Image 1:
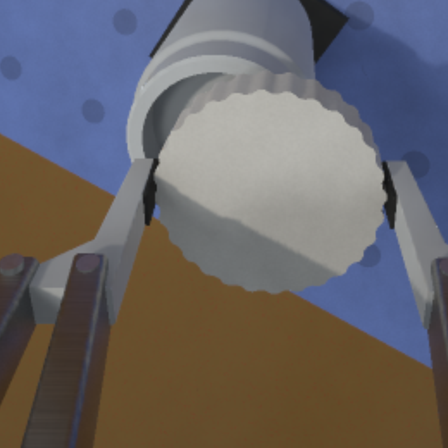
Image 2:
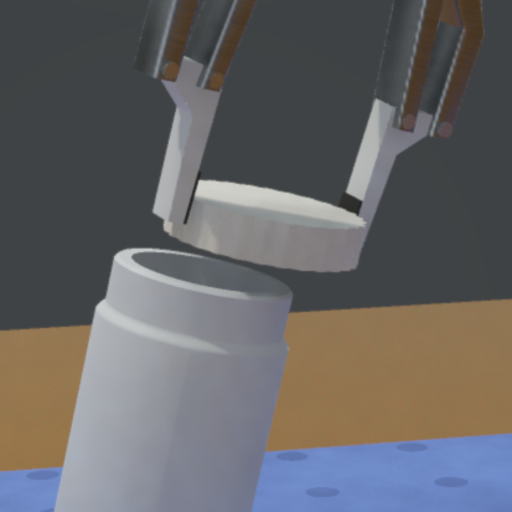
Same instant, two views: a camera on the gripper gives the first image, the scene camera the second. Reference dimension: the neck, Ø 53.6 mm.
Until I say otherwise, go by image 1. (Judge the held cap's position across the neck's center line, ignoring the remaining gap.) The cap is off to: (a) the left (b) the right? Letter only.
b

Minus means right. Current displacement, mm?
-16.0 mm

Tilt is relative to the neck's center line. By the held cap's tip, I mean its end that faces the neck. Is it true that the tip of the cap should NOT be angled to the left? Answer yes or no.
no

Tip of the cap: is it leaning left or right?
Right.
